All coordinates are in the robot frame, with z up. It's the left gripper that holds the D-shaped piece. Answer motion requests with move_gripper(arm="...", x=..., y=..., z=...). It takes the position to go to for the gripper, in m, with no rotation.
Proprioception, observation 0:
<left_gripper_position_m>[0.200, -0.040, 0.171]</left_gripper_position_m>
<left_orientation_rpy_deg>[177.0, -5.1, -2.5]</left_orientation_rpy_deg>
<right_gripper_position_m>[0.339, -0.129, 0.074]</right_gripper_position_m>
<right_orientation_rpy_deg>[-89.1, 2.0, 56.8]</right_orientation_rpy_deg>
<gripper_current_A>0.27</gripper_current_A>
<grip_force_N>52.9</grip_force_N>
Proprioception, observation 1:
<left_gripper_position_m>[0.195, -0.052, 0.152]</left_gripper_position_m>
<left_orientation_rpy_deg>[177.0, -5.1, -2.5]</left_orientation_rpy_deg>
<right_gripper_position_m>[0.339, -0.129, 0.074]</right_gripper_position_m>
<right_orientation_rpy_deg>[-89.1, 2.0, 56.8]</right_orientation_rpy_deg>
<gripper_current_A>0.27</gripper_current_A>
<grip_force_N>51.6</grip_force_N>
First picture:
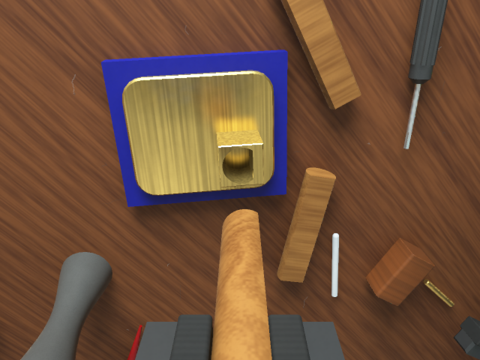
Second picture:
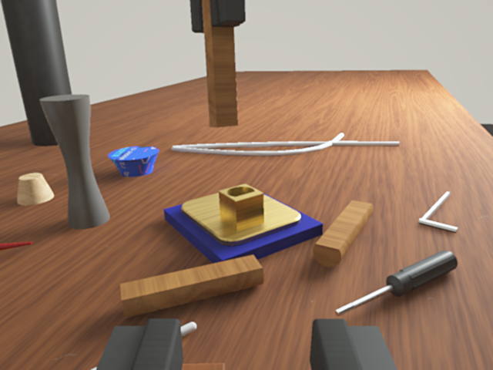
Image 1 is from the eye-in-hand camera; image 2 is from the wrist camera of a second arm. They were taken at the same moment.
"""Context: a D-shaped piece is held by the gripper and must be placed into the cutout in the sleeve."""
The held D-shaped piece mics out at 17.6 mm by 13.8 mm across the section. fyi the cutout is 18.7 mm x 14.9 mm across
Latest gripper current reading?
0.27 A
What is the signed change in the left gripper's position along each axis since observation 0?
[-0.005, -0.012, -0.019]
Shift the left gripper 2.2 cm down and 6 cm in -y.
move_gripper(arm="left", x=0.195, y=-0.112, z=0.130)
